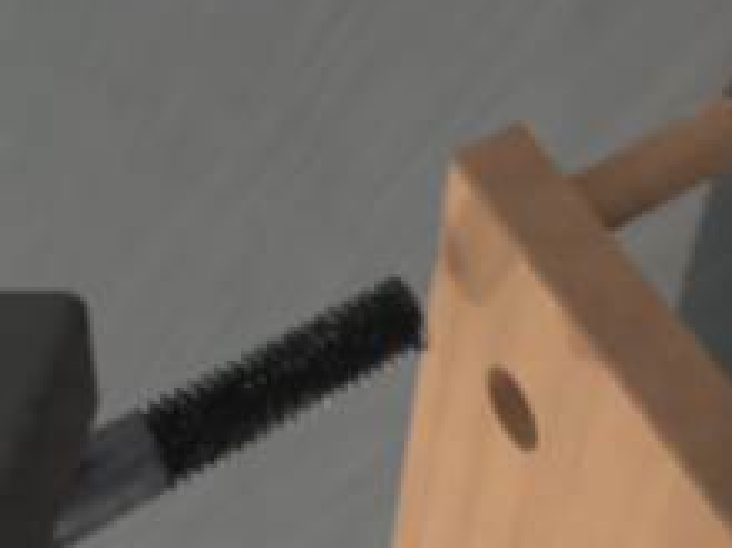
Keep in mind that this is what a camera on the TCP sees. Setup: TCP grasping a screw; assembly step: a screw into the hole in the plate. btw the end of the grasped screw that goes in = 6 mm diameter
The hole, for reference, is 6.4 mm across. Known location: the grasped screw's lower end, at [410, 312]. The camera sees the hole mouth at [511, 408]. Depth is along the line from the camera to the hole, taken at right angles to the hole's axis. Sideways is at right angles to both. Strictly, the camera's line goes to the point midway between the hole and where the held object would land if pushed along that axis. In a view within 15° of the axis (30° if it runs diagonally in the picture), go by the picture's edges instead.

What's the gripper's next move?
Tilt the screw's back end 4 degrees toward the camera, pivoting on its tip. Shift the screw 9.2 mm down in the image. Then push it straight in.

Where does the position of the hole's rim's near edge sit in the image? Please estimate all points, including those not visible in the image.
[527, 401]

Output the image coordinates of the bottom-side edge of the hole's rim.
[532, 451]

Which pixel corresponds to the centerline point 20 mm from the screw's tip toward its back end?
[149, 451]

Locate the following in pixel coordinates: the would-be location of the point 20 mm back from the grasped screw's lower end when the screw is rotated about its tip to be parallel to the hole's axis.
[153, 449]

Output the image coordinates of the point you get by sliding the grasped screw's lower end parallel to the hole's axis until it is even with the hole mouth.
[454, 289]
